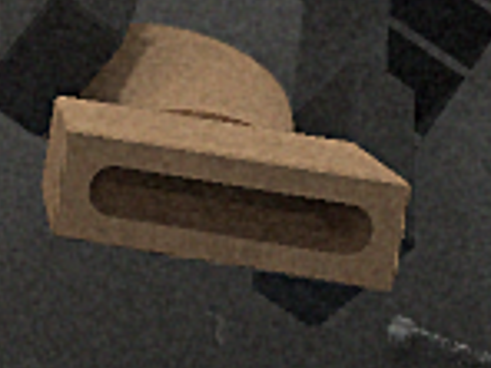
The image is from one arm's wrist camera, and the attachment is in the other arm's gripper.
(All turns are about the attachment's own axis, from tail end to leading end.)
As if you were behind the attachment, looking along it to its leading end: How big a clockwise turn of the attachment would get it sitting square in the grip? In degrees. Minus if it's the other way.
-26
